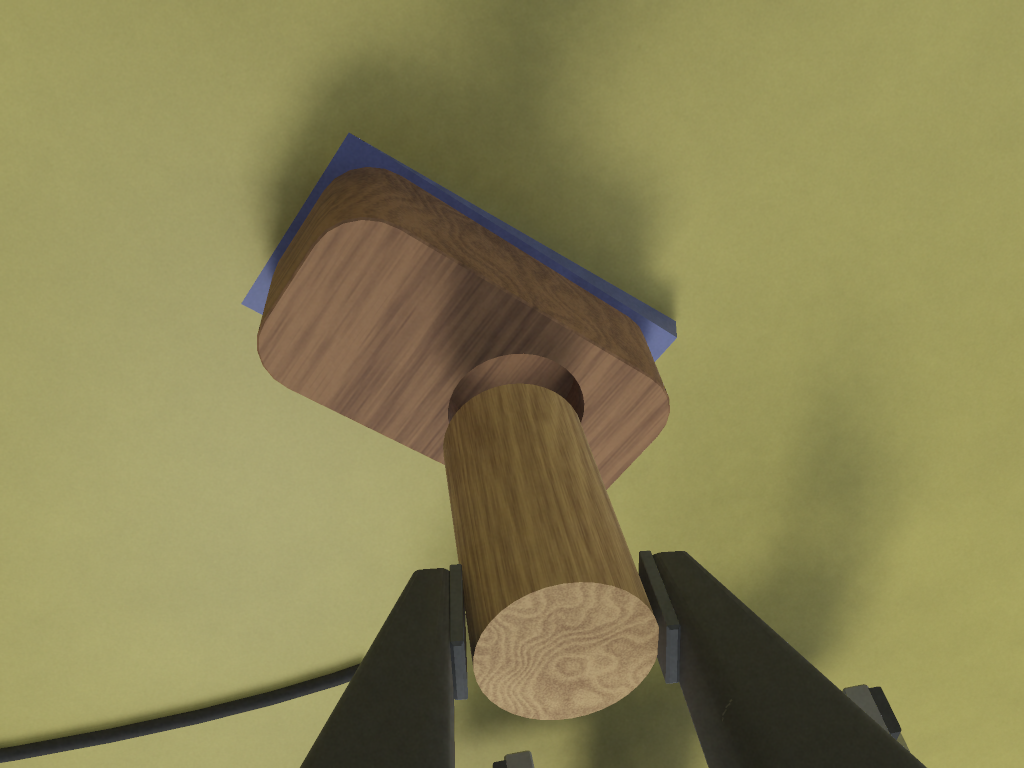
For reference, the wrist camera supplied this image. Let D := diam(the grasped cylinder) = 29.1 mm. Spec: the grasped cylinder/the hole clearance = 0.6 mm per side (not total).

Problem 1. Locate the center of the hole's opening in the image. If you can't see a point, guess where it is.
(516, 411)
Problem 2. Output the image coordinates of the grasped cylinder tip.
(513, 444)
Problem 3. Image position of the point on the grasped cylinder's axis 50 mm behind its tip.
(558, 617)
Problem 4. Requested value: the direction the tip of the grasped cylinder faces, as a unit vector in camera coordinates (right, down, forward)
[-0.14, -0.50, 0.86]
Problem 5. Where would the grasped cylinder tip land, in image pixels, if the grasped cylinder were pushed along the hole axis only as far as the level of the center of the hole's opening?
(507, 402)
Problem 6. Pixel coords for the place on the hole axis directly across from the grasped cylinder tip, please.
(523, 454)
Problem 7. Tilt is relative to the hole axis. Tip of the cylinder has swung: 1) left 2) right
1
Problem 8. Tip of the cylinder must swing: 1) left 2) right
2
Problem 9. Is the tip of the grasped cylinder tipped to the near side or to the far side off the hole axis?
Far side
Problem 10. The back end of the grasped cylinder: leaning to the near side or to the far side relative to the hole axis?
Near side
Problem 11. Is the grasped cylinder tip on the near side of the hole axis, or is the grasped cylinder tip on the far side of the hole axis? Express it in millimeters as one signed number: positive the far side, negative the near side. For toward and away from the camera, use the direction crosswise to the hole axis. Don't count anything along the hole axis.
-2.9
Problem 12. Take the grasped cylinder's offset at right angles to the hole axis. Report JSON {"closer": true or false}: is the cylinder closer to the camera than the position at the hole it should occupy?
{"closer": true}
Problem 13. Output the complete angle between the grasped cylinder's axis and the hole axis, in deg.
5°
